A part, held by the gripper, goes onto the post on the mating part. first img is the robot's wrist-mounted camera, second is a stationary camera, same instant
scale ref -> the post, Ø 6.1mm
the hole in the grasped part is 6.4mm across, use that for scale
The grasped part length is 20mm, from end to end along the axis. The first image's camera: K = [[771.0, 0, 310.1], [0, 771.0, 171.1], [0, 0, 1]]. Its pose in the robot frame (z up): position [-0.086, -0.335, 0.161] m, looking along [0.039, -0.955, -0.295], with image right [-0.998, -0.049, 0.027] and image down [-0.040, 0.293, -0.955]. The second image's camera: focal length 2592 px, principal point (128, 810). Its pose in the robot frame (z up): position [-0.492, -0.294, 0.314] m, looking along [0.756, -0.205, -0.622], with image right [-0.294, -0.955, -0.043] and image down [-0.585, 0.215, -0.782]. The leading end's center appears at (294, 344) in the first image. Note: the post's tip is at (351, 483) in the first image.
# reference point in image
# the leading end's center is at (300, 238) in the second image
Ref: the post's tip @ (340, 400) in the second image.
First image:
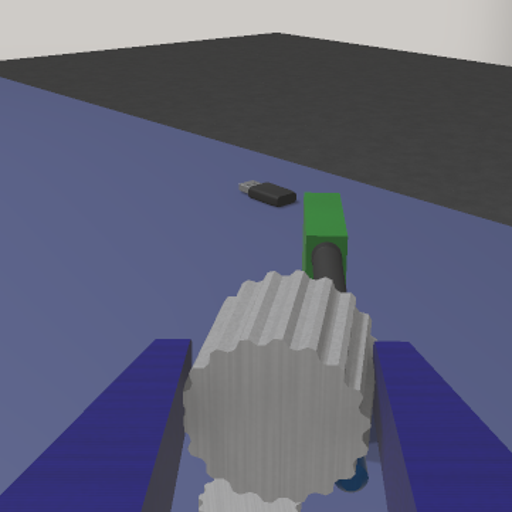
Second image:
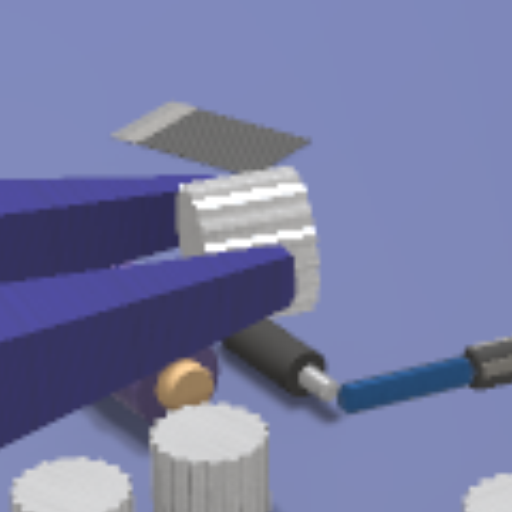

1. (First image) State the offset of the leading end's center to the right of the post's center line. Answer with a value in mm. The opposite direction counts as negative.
-7.9
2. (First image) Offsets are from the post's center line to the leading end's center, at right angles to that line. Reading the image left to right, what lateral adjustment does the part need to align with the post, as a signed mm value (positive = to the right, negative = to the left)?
+7.9 mm
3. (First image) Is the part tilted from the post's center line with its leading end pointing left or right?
Right
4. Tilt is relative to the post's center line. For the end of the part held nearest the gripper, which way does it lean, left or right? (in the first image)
left
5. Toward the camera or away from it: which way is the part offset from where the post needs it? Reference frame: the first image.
Toward
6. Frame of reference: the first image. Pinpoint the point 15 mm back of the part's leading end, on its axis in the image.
(279, 401)
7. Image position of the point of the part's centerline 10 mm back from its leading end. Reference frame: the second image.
(247, 248)
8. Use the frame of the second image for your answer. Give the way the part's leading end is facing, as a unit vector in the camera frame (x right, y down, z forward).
[0.97, -0.19, 0.12]
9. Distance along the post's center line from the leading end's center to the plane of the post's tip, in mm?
3.4 mm
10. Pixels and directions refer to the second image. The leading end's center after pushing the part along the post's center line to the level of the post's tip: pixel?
(316, 235)
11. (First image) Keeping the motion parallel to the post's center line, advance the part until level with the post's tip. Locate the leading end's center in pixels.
(294, 334)
